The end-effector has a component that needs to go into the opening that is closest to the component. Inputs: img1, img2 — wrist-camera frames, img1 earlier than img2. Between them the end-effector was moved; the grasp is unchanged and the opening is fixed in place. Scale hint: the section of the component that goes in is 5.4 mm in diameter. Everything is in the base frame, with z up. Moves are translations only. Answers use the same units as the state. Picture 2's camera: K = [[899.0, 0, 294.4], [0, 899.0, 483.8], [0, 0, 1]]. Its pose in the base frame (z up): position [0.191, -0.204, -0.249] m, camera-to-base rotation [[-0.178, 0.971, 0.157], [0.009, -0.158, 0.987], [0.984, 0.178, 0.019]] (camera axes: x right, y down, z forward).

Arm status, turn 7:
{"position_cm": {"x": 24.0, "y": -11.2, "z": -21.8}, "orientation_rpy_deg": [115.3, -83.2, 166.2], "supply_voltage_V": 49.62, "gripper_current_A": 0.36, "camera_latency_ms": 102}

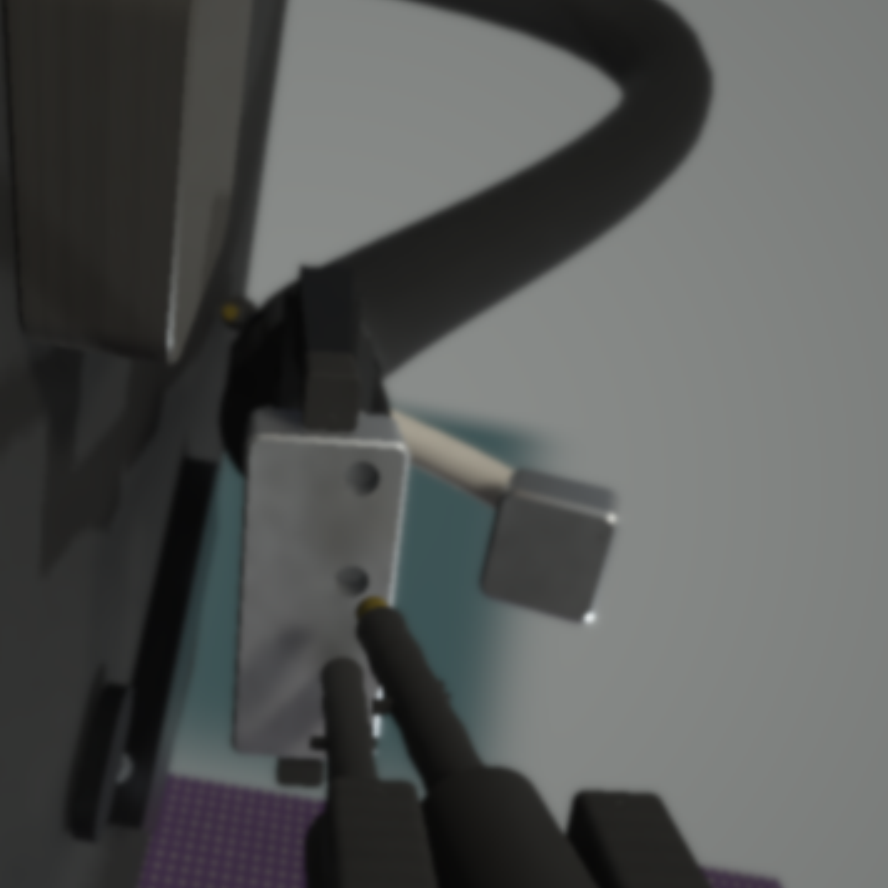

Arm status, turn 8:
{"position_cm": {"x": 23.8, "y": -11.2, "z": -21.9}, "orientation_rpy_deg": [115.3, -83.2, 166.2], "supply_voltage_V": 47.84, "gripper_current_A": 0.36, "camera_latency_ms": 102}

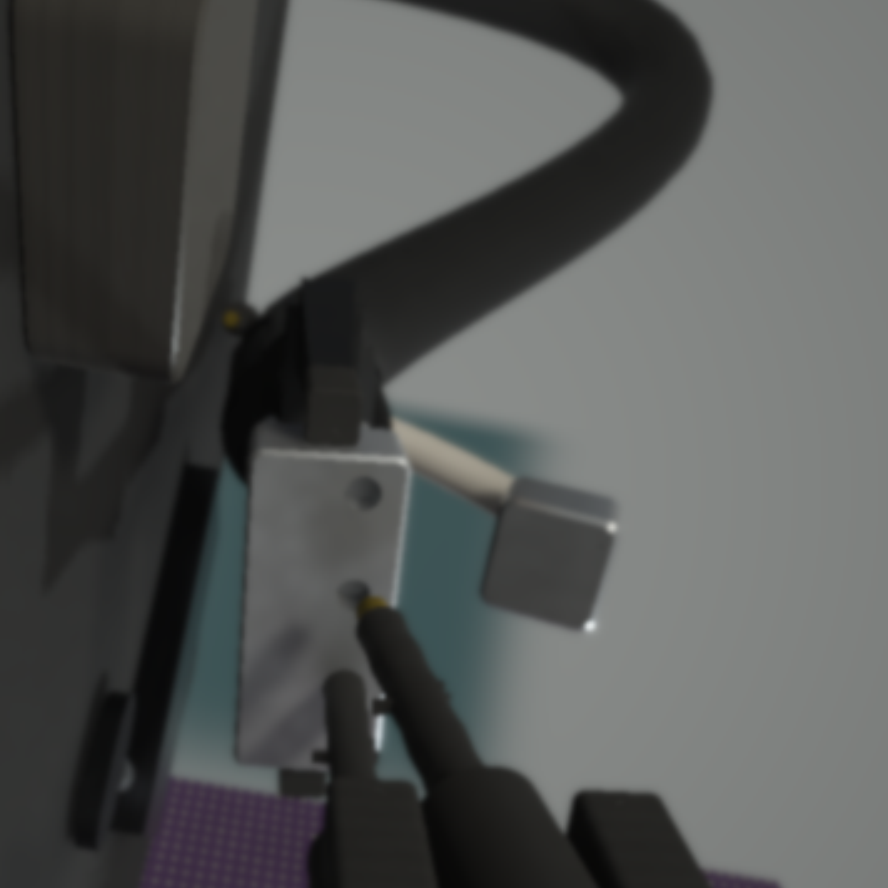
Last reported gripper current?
0.36 A
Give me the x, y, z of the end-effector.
{"x": 23.8, "y": -11.2, "z": -21.9}
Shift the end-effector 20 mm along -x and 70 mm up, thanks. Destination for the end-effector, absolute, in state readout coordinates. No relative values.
{"x": 21.8, "y": -11.2, "z": -14.9}
